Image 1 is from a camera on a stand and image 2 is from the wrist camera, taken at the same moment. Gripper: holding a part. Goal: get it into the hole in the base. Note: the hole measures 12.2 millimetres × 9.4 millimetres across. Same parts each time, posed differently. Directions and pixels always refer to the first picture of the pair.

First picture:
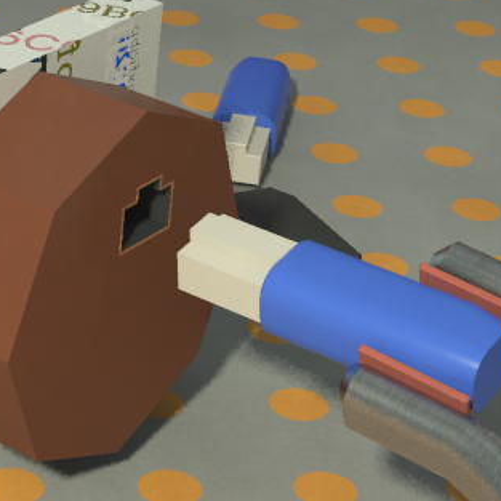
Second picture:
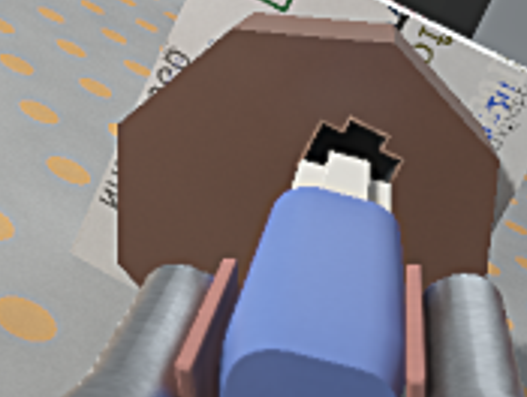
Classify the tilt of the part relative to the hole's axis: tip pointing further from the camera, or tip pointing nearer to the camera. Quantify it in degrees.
0°
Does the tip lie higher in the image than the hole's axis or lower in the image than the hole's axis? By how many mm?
lower, 1.5 mm
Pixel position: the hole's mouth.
(146, 217)
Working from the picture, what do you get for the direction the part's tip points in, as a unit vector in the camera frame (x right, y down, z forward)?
[-0.80, -0.31, 0.52]

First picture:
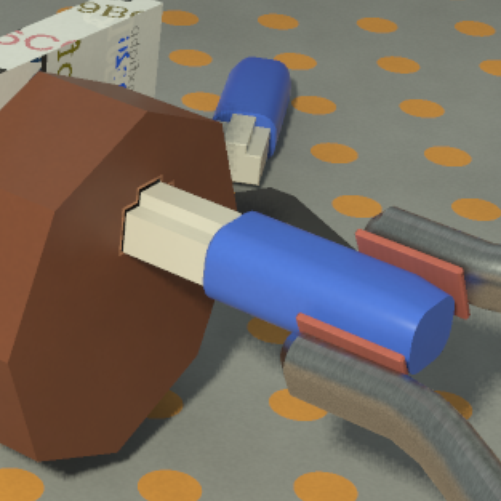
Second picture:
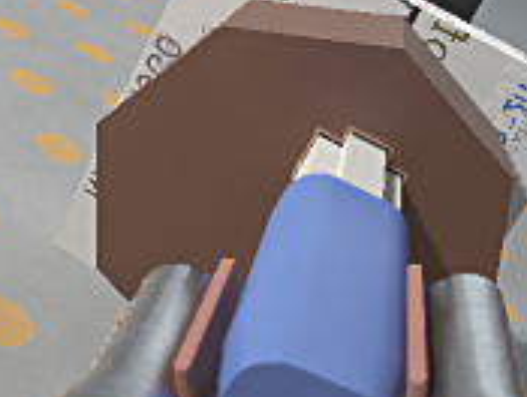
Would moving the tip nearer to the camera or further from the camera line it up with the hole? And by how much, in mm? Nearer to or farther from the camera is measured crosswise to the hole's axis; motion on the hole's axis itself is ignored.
further, 0.1 mm
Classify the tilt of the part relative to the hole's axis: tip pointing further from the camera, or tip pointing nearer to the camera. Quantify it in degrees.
0°
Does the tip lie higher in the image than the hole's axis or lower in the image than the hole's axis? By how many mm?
lower, 0.2 mm
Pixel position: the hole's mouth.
(146, 217)
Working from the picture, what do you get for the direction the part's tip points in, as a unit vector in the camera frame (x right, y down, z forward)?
[-0.80, -0.31, 0.52]

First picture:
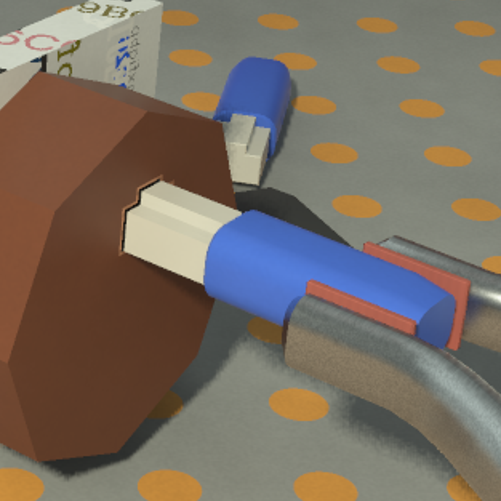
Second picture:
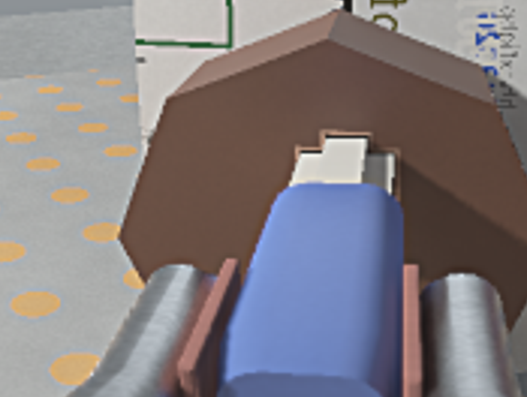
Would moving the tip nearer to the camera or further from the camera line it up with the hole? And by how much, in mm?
0.0 mm
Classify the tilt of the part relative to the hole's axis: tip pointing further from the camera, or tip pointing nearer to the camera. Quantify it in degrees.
0°
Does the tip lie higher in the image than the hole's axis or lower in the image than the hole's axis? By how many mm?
0.0 mm
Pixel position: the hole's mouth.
(146, 217)
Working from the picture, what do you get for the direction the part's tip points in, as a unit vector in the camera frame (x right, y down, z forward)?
[-0.80, -0.31, 0.52]
